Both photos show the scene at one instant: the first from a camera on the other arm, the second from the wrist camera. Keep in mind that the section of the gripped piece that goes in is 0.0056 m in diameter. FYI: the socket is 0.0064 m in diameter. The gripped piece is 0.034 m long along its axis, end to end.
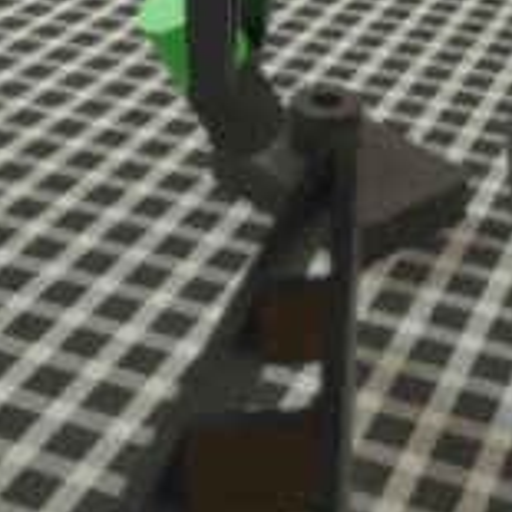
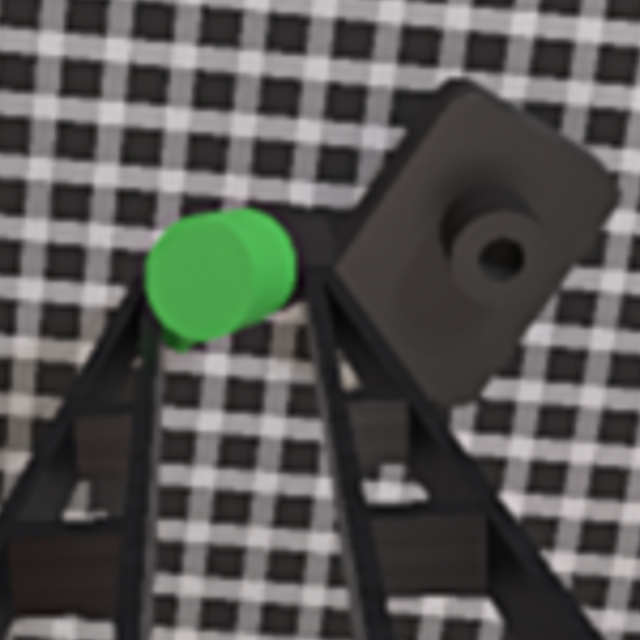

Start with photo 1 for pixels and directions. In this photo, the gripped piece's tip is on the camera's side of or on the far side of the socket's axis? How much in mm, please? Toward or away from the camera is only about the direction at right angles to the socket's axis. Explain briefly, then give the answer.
Photo 1: leading end at (265, 152), socket at (326, 100)
Photo 2: leading end at (302, 248), socket at (502, 259)
Let g be the gap along the axis, d the offset away from photo 1's camera, and s the offset to the right in photo 1
s ≈ -10.0 mm
In photo 1 it looks -8.7 mm out along the axis: 0.91 g + 0.42 d + 0.01 s = -8.7
In photo 2 it looks -22.9 mm across the axis (right is positive): 0.98 d - 0.19 s = -22.9
Solving: g = 2.2 mm, d = -25.3 mm
Answer: 25.3 mm to the camera's side
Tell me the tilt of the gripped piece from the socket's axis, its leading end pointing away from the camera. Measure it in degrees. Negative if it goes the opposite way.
+19
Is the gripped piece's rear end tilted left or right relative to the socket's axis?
Left
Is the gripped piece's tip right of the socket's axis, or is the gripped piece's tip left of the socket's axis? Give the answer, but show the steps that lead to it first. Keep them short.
Leading end at (265, 152), socket at (326, 100)
Gap along the axis ≈ 2.3 mm
Pushed straight in, it lands at (264, 165)
Its miss has a component of 57.7 px left
Scale that way ≈ 5.74 px/mm
Offset = 57.7 / 5.74 = 10.1 mm
Answer: Left
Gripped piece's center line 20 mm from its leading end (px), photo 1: (214, 67)
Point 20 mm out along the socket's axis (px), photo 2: (542, 342)
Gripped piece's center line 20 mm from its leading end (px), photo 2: (248, 263)
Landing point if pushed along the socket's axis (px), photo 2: (301, 239)
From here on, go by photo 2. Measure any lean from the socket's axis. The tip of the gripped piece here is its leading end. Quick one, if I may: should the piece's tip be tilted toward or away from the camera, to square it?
Toward
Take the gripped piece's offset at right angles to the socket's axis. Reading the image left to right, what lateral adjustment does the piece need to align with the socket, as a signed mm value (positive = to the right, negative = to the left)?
+24.7 mm
